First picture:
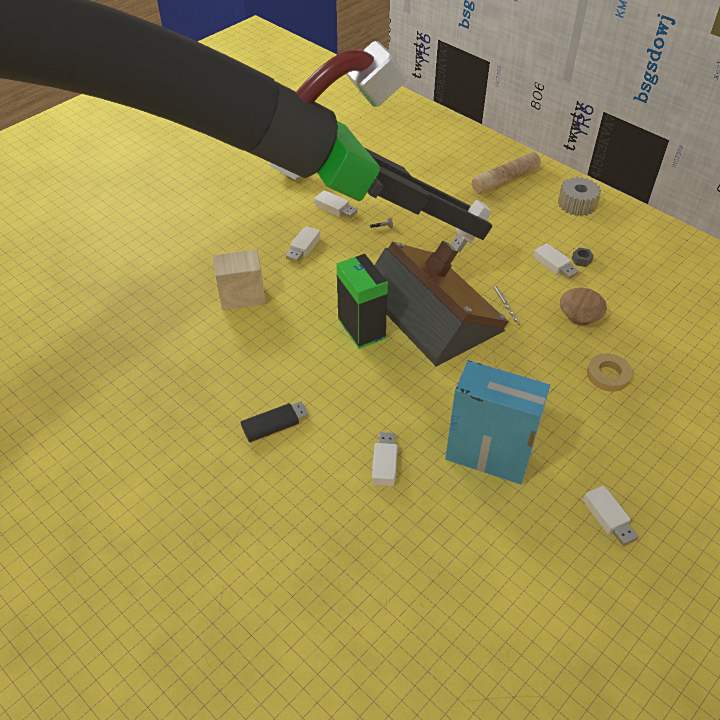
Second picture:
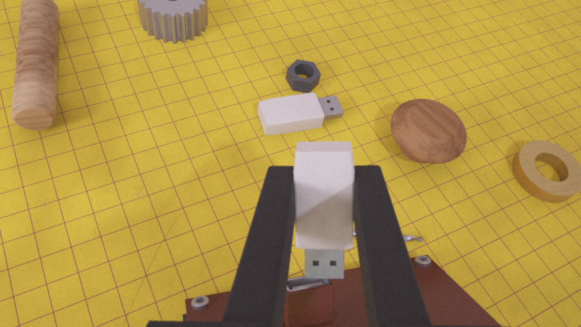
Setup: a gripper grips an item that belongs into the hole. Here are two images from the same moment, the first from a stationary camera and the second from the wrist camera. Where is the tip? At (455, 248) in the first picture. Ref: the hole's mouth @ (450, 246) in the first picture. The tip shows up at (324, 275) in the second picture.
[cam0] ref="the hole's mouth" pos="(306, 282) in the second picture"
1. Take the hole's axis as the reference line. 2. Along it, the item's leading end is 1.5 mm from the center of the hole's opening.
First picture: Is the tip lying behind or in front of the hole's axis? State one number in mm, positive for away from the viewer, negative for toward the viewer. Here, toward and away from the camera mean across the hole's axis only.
-3.5
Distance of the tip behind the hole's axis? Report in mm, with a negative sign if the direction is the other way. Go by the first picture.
-3.5
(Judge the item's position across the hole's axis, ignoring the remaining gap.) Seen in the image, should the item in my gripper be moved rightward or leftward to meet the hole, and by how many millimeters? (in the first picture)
Leftward, 4.6 mm
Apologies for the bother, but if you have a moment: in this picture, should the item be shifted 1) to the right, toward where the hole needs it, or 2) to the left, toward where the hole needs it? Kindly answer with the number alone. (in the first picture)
2
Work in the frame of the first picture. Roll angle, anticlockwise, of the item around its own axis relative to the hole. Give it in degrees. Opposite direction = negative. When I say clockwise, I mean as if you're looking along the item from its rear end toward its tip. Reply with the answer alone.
-19
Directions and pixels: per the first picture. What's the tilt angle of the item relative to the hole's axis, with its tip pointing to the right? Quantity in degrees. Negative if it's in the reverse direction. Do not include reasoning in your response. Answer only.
0
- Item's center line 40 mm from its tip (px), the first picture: (482, 207)
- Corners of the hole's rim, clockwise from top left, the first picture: (444, 241), (447, 242), (456, 250), (453, 249)
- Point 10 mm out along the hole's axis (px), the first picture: (456, 236)
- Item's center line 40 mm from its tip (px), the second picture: (323, 154)
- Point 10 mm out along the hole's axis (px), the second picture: (306, 254)
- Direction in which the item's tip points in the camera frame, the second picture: [0.03, 0.94, 0.35]
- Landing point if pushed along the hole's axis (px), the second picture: (324, 279)
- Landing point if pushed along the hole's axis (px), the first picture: (454, 249)
